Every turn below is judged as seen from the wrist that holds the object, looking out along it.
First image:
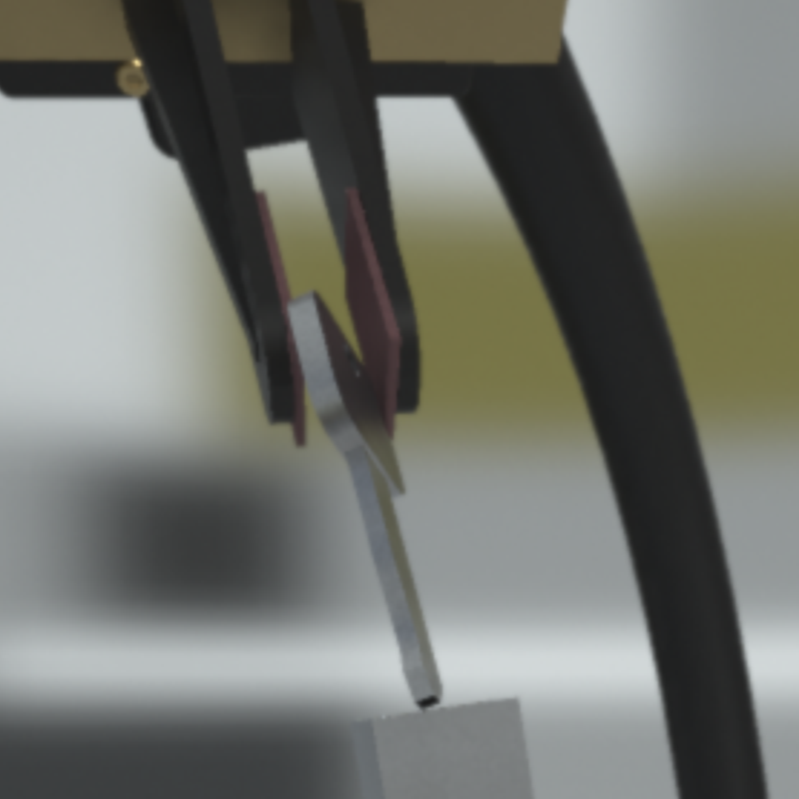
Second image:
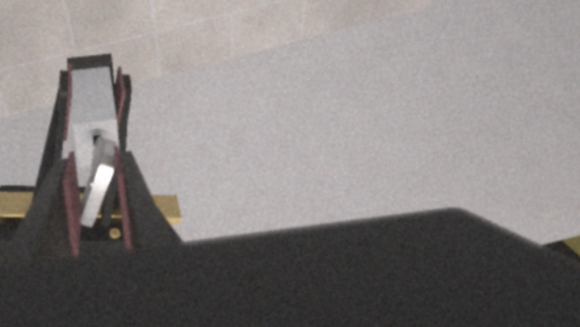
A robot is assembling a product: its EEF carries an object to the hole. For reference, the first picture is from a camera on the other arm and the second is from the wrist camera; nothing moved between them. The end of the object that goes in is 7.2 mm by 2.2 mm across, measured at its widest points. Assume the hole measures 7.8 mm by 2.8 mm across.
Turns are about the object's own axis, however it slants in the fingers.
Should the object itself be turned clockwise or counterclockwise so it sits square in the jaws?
Counterclockwise
